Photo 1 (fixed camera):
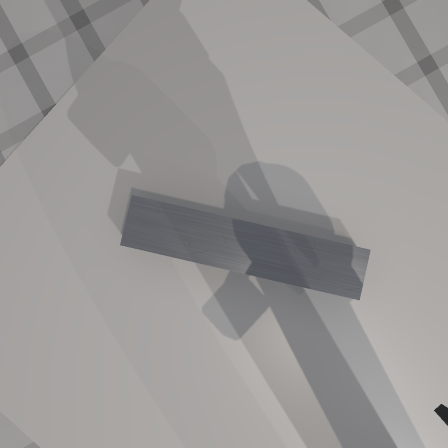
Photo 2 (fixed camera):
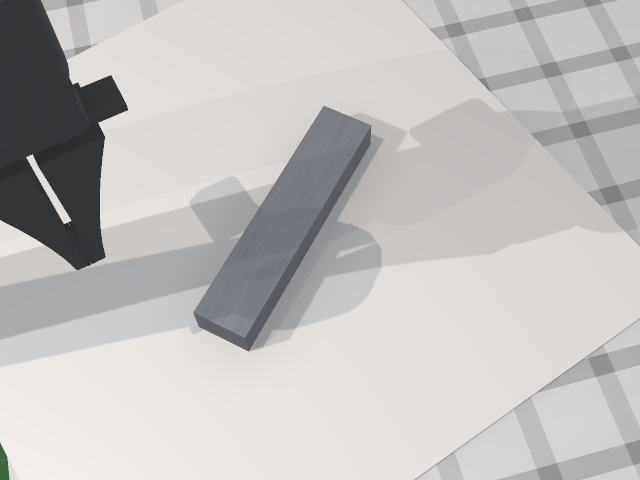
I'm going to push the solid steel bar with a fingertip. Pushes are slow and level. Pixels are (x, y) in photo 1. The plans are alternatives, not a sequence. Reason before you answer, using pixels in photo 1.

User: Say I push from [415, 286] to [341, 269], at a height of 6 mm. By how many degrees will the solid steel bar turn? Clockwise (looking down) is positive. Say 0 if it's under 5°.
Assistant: Center of mass: [244, 246]
The line of the push goes through the center of mass.
That leaves almost no lever to turn it.
Answer: 0

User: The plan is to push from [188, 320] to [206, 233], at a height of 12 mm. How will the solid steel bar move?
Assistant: Center of mass: [244, 246]
Looking along the push, its line passes 31 mm left of the center of mass.
Pushing on the left turns it clockwise.
Answer: It slides, and turns clockwise by about 20° (seen from above).

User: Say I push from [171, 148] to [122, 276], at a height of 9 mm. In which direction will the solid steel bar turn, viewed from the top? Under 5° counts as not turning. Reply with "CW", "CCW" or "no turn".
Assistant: Center of mass: [244, 246]
Looking along the push, its line passes 82 mm right of the center of mass.
Pushing on the right turns it counterclockwise.
Answer: CCW

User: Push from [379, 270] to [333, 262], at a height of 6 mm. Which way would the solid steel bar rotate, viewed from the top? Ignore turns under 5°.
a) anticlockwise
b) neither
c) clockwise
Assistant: Center of mass: [244, 246]
The line of the push goes through the center of mass.
That leaves almost no lever to turn it.
Answer: b

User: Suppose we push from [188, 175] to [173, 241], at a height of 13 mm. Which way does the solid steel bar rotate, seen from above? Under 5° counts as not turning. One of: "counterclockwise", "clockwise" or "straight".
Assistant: Center of mass: [244, 246]
Looking along the push, its line passes 55 mm right of the center of mass.
Pushing on the right turns it counterclockwise.
Answer: counterclockwise
